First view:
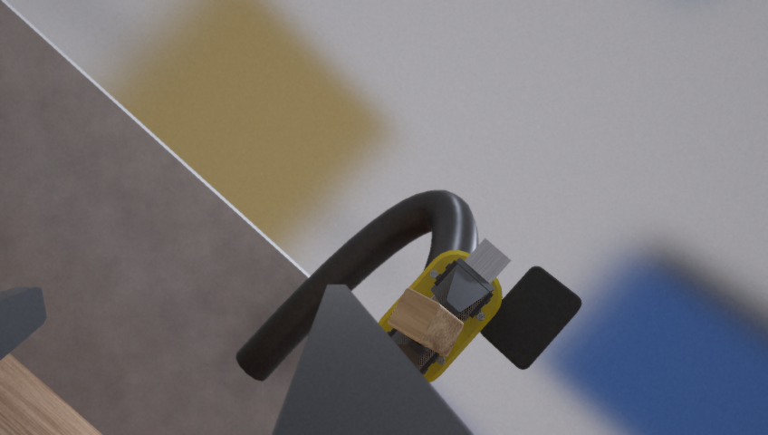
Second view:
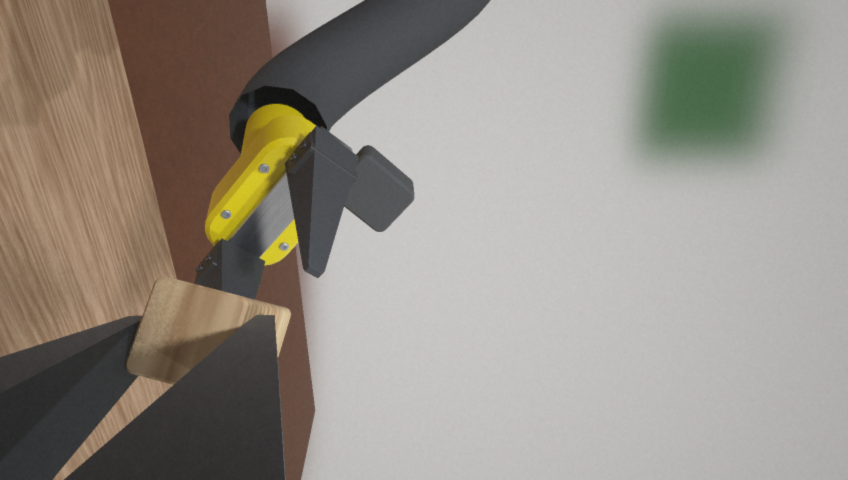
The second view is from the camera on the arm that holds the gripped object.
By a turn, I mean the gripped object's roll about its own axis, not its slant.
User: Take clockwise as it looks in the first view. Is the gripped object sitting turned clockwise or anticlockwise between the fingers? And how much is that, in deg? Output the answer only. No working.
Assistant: 15° anticlockwise

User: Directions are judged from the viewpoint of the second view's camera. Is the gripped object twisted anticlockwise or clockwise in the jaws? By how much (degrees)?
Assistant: 15° clockwise
